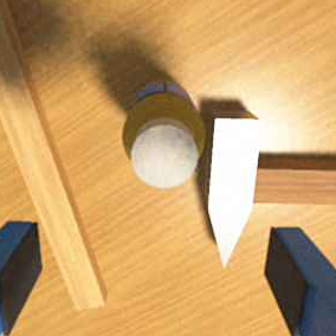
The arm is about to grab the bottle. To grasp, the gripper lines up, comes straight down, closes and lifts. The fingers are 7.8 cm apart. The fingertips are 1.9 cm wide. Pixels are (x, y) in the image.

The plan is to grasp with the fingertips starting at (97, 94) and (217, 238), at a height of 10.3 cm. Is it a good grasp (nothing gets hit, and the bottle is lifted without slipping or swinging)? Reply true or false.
false
